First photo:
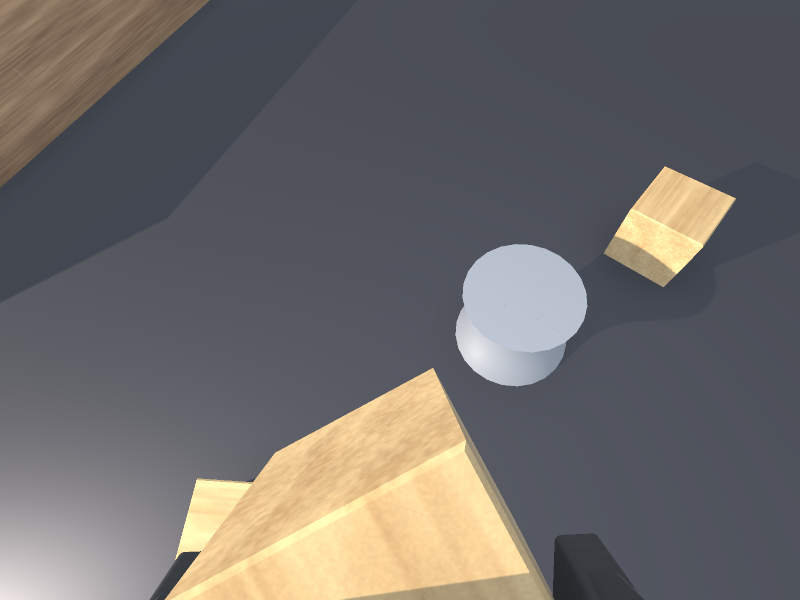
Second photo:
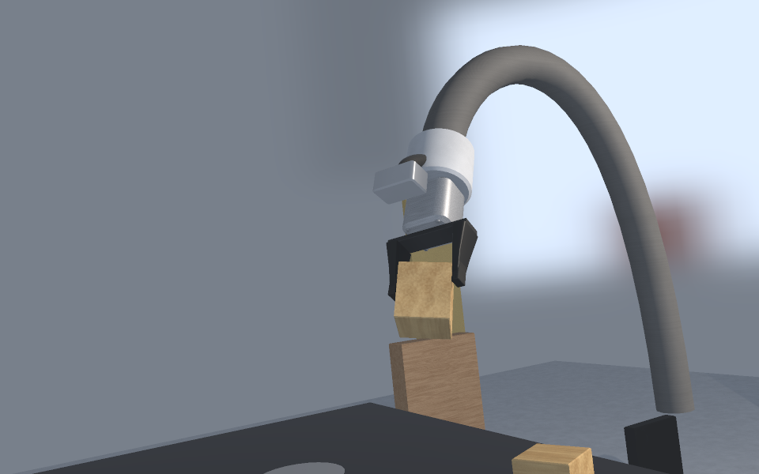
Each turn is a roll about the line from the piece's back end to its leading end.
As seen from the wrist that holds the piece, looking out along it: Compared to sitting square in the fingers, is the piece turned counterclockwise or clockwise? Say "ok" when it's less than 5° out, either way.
Counterclockwise
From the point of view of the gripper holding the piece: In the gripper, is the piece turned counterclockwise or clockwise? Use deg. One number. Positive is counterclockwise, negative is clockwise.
27
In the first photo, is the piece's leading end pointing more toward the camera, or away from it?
Away
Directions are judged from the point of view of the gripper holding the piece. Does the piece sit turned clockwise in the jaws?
No
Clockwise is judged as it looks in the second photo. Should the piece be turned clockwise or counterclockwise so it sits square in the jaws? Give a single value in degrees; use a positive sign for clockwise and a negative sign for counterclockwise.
-27
